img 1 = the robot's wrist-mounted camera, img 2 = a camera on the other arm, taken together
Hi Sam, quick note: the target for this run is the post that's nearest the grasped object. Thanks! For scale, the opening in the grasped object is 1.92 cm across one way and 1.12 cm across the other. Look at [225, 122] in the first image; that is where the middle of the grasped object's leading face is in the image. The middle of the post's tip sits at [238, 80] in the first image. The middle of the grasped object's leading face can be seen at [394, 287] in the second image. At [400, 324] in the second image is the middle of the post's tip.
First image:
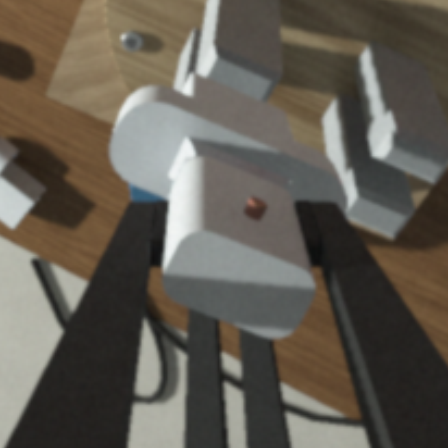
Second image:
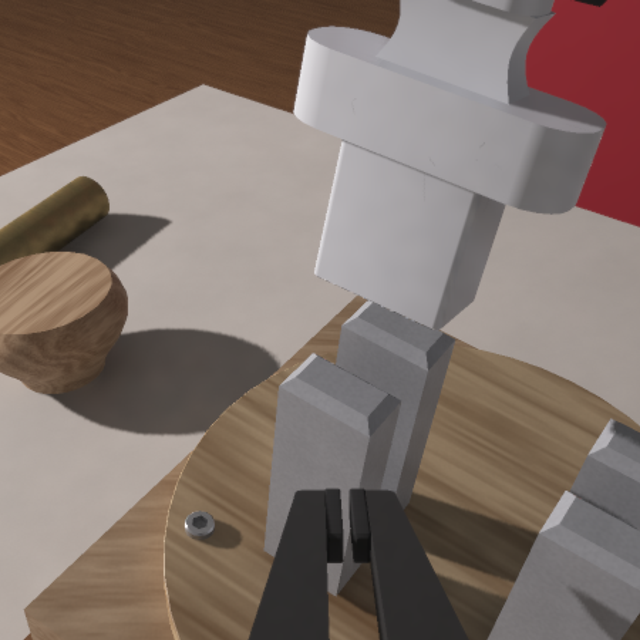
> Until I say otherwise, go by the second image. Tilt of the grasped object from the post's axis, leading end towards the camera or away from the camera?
Towards

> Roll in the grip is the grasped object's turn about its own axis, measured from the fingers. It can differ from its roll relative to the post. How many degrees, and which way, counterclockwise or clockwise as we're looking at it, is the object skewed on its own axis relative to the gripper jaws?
23.7 degrees clockwise

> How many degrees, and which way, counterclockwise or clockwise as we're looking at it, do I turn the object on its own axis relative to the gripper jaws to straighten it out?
23.7 degrees counterclockwise

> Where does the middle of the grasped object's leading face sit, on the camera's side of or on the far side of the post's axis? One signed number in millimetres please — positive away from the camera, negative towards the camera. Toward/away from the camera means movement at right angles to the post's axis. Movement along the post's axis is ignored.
-4.9

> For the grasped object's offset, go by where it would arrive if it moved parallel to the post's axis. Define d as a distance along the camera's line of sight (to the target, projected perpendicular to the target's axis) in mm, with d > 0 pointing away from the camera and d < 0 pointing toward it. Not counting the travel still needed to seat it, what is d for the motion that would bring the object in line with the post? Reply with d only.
4.9

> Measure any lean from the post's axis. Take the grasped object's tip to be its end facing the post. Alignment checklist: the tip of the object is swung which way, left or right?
left

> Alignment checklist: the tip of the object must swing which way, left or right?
right

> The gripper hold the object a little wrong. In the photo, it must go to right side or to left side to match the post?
Right side

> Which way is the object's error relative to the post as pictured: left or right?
Left
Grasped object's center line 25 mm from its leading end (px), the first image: [228, 158]
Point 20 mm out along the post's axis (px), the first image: [235, 121]
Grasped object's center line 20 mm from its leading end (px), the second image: [424, 178]
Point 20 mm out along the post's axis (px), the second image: [419, 237]
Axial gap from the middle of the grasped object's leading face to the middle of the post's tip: 12.3 mm
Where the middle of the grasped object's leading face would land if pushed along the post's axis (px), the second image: [384, 339]
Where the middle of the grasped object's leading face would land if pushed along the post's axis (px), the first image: [227, 97]
